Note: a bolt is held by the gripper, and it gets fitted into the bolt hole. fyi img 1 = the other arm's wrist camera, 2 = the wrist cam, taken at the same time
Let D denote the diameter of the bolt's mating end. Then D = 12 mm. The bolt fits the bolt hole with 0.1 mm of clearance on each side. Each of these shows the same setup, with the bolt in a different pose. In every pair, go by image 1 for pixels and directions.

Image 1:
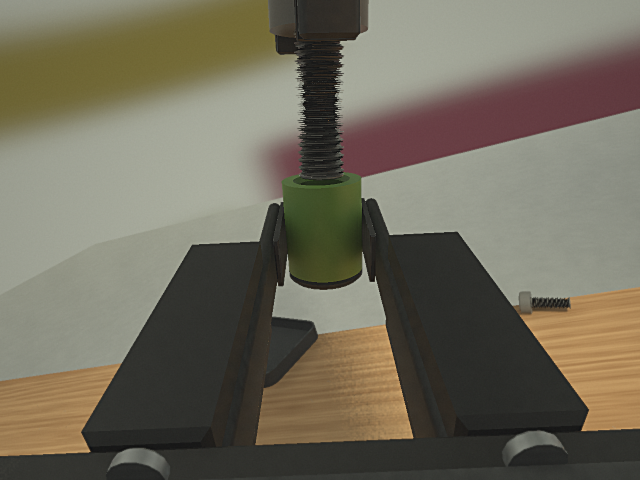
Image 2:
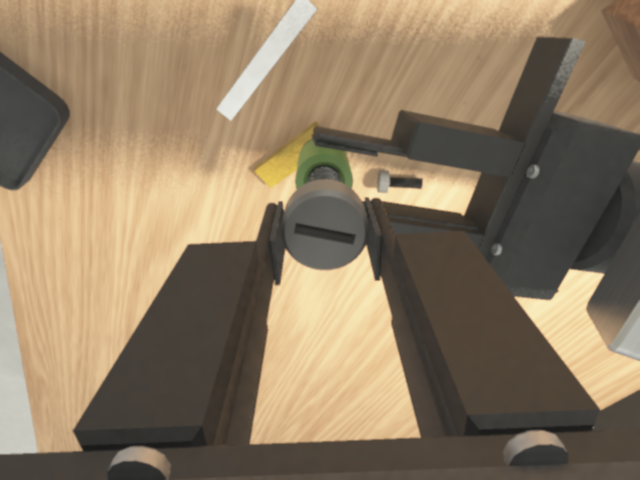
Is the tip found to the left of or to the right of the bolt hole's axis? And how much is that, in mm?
0.0 mm
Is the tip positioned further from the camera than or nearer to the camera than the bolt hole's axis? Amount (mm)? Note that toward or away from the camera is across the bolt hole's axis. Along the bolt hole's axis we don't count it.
0.0 mm
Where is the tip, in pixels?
(321, 176)
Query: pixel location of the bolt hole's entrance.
(321, 179)

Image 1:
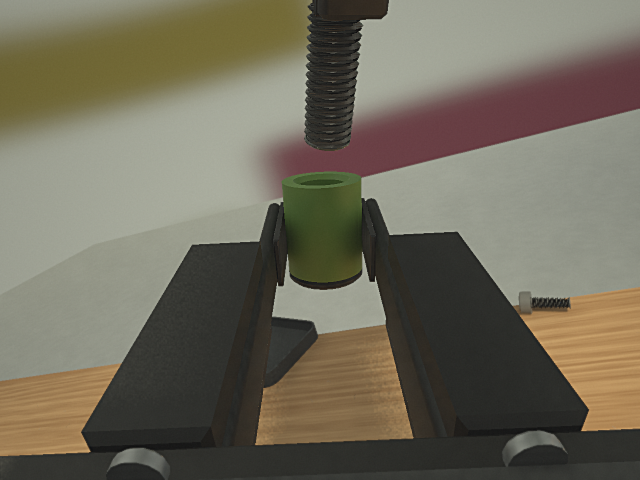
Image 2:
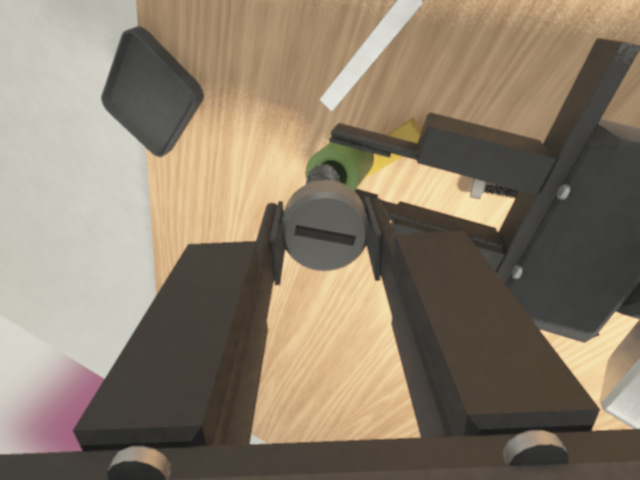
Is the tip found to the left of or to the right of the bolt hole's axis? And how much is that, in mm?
2.0 mm right
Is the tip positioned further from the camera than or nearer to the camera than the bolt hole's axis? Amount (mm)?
0.2 mm further
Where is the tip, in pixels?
(327, 140)
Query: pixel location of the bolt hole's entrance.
(321, 179)

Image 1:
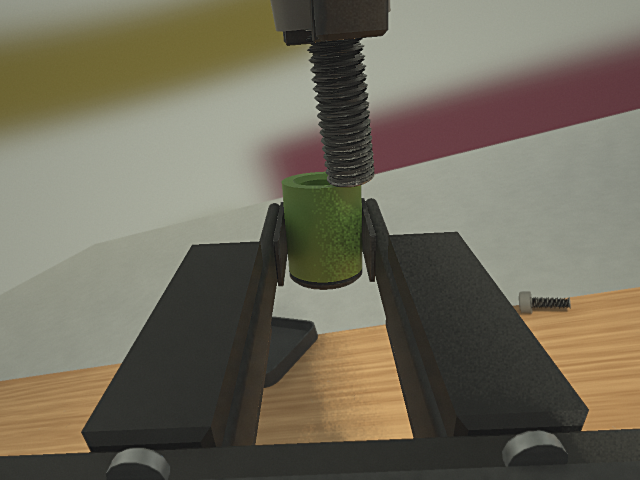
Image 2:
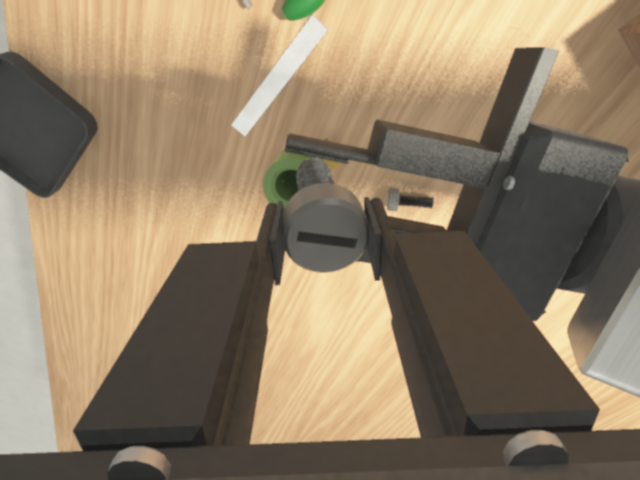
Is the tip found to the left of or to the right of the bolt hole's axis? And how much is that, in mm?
7.4 mm right
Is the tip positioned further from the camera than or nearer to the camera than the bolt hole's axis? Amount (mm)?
6.5 mm nearer
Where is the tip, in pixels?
(350, 177)
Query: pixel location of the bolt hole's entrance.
(321, 179)

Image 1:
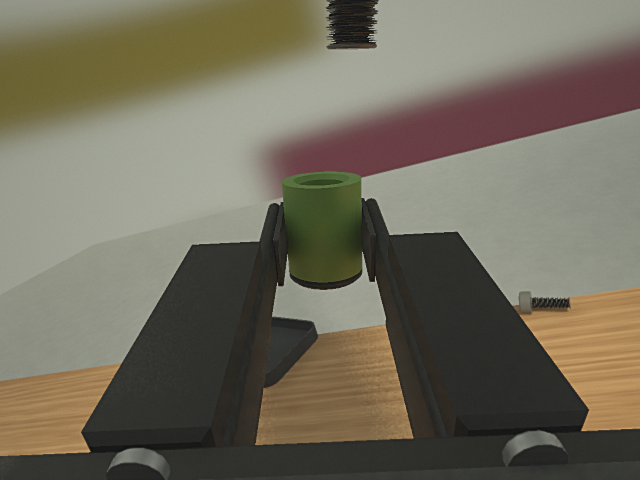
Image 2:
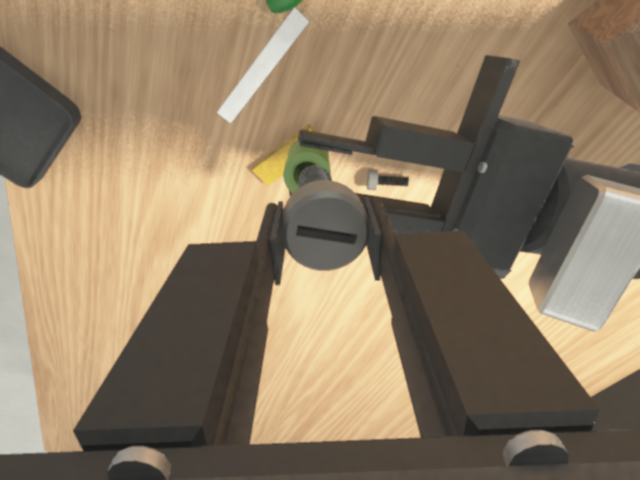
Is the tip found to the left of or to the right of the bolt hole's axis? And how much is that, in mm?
8.5 mm right
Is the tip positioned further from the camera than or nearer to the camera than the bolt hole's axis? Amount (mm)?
1.4 mm nearer
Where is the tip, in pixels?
(351, 48)
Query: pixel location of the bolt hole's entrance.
(321, 179)
